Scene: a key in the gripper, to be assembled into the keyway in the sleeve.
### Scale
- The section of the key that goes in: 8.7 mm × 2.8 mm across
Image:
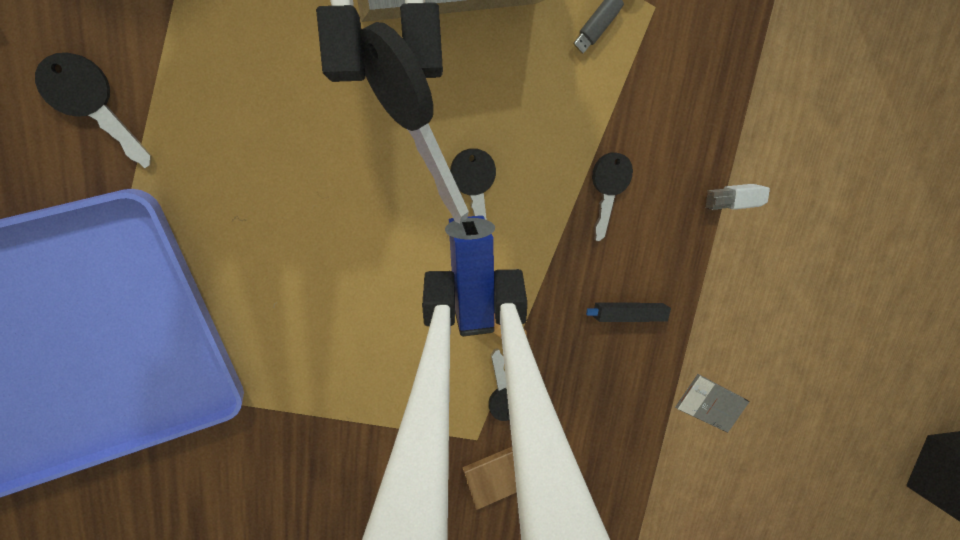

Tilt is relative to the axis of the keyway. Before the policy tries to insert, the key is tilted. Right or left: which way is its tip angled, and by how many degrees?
Right, 20.5 degrees
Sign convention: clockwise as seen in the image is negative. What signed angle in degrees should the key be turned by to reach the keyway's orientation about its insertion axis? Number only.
-24.7
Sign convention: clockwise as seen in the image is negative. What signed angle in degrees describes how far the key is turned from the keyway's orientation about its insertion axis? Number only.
24.7
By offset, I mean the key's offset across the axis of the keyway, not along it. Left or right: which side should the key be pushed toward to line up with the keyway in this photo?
right
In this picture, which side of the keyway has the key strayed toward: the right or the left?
It has strayed toward the left.
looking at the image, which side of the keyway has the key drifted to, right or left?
left
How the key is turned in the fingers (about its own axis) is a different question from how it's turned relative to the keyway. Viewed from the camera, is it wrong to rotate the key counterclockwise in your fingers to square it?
Yes
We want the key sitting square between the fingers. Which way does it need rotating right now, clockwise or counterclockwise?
It needs rotating clockwise, by 29.5°.
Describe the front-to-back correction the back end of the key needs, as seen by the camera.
Leaning away from the camera
